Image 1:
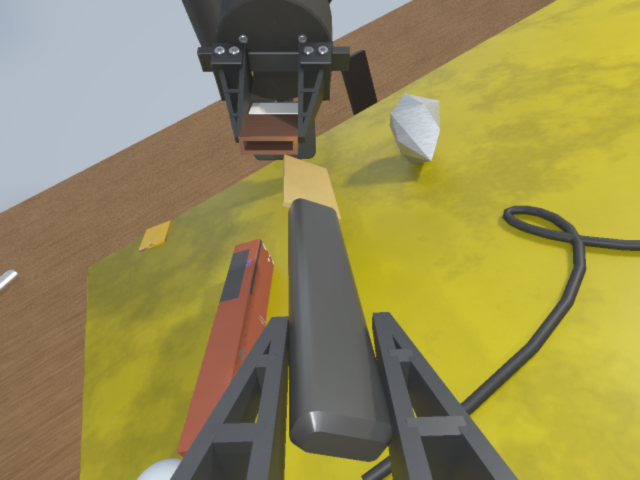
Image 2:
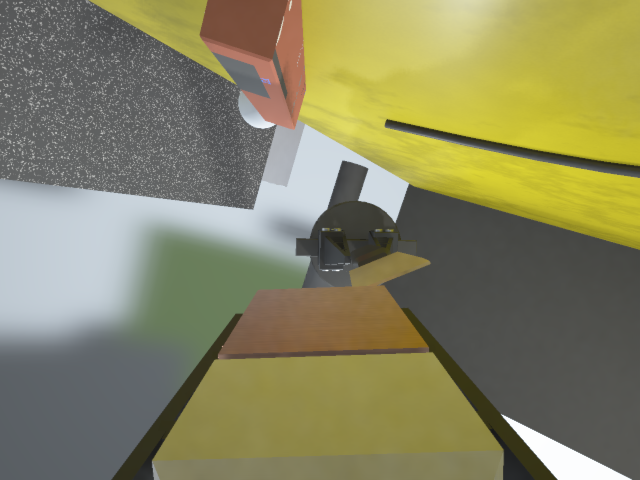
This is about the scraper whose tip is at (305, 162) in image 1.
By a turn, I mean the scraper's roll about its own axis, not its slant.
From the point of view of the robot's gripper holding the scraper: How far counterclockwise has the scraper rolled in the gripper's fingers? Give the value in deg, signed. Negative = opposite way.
-23.4
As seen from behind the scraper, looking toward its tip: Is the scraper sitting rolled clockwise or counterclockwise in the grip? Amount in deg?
23.4° clockwise
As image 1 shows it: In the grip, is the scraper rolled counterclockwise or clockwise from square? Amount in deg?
23.4° clockwise
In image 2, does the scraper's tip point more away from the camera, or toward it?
toward
